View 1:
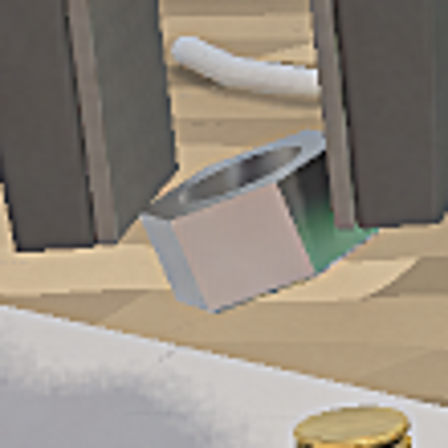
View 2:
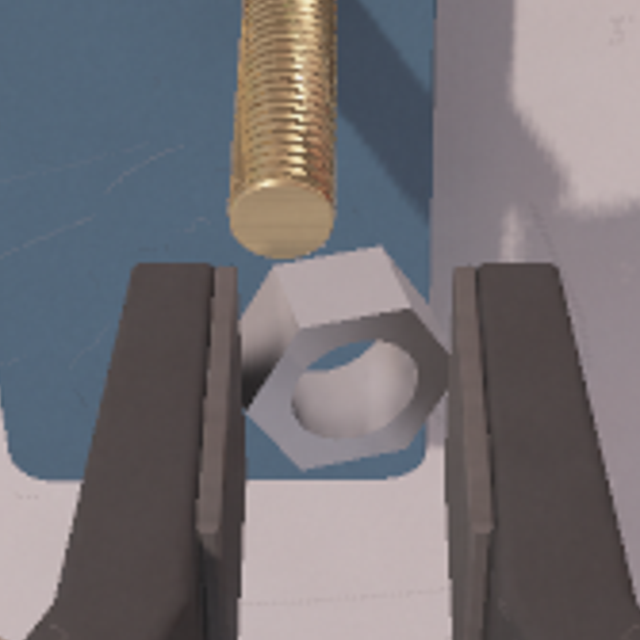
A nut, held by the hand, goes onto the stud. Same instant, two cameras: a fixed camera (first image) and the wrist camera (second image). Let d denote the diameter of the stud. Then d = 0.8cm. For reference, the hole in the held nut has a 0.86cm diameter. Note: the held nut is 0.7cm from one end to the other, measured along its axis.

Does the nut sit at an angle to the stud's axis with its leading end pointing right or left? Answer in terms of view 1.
Right
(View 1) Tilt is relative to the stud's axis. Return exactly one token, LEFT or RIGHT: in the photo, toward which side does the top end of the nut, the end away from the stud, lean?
LEFT
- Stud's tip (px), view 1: [350, 422]
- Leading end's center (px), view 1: [281, 267]
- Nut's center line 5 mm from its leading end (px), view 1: [251, 198]
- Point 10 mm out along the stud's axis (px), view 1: [334, 277]
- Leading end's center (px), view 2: [326, 324]
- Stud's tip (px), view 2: [281, 222]
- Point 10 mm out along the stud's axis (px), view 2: [277, 317]
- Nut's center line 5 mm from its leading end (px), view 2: [347, 372]
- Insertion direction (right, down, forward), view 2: [0.00, -0.63, 0.78]
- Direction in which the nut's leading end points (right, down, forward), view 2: [-0.28, -0.57, 0.77]
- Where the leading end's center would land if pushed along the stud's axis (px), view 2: [328, 219]
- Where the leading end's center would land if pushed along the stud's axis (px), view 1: [299, 426]
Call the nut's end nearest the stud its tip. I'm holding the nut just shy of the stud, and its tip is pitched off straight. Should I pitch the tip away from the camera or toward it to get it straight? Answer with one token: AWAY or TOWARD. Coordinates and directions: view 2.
TOWARD
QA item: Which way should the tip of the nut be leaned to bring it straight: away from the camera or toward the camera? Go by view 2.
The tip should be leaned 3.0° toward the camera.
